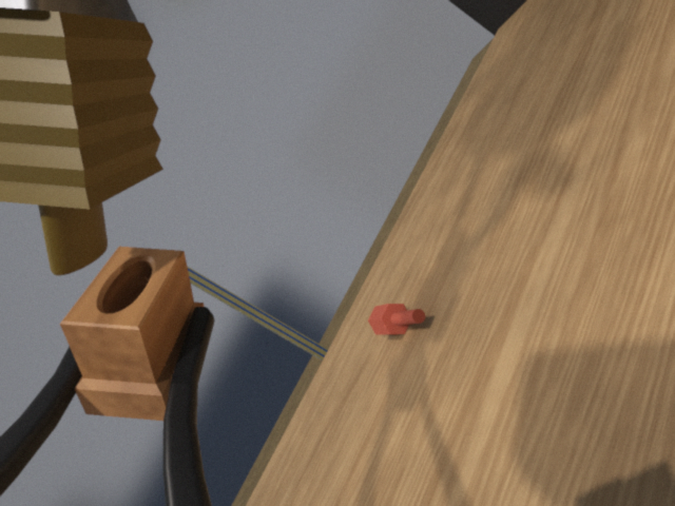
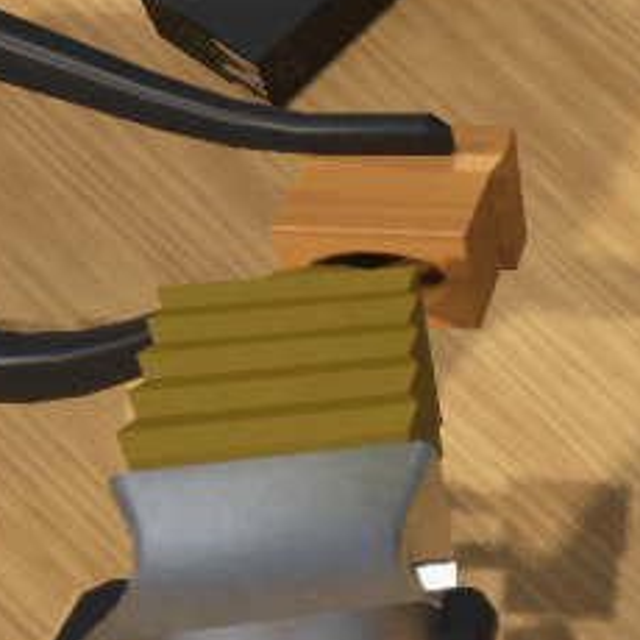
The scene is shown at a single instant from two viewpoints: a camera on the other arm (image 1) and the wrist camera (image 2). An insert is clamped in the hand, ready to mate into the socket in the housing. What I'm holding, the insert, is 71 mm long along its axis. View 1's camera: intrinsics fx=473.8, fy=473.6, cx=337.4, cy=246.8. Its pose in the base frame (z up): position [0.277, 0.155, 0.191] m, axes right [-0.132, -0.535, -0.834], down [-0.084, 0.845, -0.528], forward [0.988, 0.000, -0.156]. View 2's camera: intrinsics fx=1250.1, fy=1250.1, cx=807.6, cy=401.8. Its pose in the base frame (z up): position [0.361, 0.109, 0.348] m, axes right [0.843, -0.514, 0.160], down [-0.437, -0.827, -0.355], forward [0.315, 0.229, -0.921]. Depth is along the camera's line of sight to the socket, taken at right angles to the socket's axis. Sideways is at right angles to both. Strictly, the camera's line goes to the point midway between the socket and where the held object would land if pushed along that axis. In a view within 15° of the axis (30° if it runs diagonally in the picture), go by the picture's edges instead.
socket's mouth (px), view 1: [127, 282]
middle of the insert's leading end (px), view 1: [81, 258]
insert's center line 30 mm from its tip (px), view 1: [52, 76]
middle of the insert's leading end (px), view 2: [316, 285]
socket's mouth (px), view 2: [377, 280]
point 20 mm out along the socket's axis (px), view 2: [327, 383]
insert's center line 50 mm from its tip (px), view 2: [283, 623]
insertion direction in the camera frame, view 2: [0.00, -0.63, 0.78]
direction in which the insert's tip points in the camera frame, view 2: [-0.24, -0.63, 0.74]
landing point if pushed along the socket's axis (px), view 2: [337, 246]
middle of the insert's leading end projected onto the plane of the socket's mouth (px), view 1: [94, 293]
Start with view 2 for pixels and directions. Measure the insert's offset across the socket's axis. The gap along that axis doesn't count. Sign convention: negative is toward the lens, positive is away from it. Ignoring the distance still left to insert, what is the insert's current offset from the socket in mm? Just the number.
-2.0
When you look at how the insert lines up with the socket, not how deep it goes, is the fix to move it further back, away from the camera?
Yes
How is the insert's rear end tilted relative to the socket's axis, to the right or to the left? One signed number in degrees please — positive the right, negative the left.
12
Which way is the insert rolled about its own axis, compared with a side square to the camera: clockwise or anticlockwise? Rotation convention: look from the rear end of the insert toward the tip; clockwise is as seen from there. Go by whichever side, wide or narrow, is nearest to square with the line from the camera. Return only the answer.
anticlockwise
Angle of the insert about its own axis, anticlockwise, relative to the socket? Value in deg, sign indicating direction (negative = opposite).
-1
